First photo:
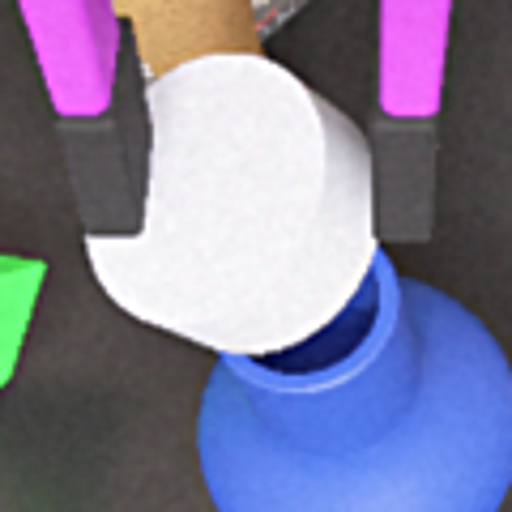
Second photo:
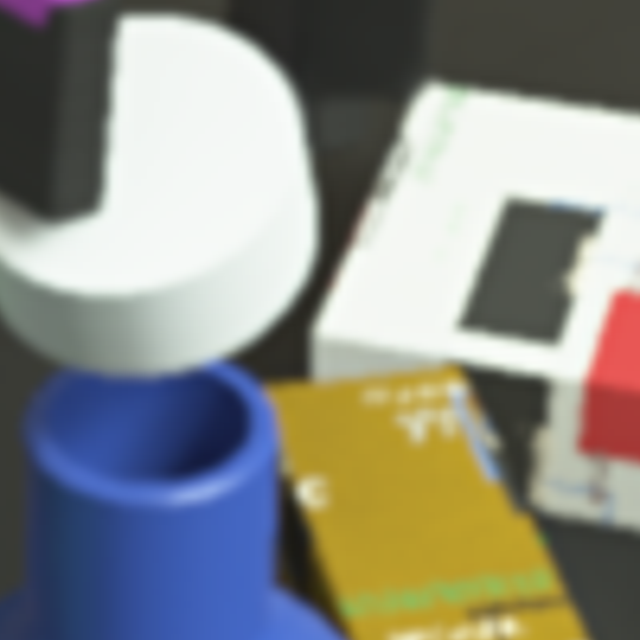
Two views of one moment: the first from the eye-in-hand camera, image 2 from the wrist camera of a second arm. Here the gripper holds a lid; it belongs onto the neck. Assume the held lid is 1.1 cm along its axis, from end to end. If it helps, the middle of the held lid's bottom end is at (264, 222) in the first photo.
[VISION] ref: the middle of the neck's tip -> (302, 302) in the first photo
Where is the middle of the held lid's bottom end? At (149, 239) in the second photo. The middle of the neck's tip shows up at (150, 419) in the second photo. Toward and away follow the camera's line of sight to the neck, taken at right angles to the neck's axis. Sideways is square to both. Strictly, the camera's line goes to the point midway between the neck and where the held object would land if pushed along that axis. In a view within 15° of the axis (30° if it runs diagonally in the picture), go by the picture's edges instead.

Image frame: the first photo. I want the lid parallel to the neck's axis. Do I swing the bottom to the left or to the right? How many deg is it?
left, 21°
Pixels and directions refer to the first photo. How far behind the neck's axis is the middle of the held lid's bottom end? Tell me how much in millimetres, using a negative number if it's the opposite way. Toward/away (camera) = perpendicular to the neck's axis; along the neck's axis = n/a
0
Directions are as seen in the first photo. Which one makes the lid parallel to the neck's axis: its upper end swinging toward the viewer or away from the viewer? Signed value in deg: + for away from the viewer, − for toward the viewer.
1
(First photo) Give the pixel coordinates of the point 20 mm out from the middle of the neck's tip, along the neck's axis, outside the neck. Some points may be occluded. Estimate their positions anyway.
(262, 214)
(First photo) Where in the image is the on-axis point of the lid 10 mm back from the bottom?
(208, 191)
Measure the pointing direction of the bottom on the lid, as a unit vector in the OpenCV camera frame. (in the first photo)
[0.50, 0.23, 0.83]
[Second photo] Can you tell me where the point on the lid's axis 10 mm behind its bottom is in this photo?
(130, 162)
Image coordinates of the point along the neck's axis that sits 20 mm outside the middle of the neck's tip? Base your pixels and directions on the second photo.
(151, 220)
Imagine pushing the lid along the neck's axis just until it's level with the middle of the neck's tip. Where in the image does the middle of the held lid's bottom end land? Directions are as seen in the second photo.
(147, 420)
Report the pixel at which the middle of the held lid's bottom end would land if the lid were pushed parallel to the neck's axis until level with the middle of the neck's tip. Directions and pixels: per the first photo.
(300, 302)
